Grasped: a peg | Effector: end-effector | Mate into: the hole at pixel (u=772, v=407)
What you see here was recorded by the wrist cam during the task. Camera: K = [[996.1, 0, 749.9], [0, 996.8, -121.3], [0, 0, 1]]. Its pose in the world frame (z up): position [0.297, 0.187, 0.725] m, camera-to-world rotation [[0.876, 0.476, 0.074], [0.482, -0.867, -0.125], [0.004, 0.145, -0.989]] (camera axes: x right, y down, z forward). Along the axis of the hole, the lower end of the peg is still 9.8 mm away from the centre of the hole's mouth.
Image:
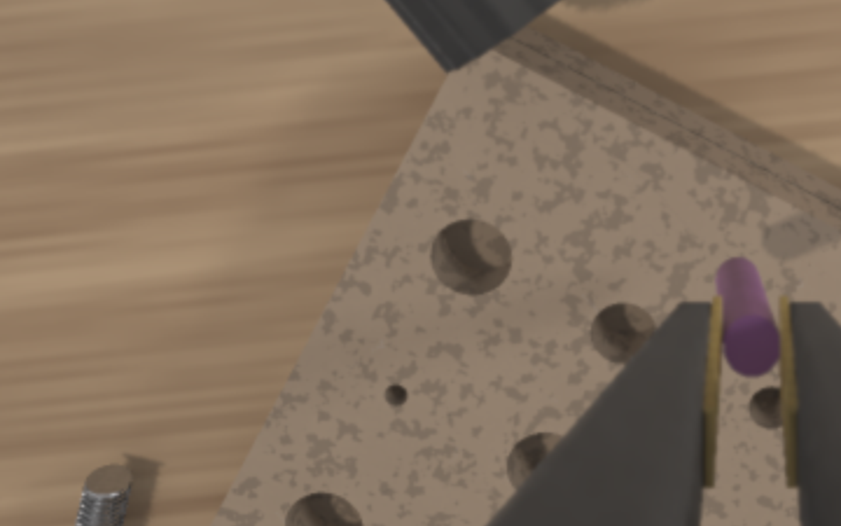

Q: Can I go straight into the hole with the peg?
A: Not yet. Swing the peg's tail end 3° to the left and 19° further from the camera, pivoting on its tip. Shift the peg 4.0 mm to the right and 23.5 mm further from the camera. Then guide it straight in.
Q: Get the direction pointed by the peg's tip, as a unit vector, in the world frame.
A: [0.11, -0.32, -0.94]
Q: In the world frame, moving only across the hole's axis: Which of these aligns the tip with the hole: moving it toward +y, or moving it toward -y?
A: -y
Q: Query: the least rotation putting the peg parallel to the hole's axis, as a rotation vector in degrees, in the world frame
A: [18, 7, 0]
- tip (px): (737, 280)
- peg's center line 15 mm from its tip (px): (744, 310)
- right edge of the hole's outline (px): (795, 407)
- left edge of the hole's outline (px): (748, 408)
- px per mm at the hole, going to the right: 7.8
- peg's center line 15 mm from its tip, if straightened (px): (736, 361)
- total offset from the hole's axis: 23.8 mm
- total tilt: 20°
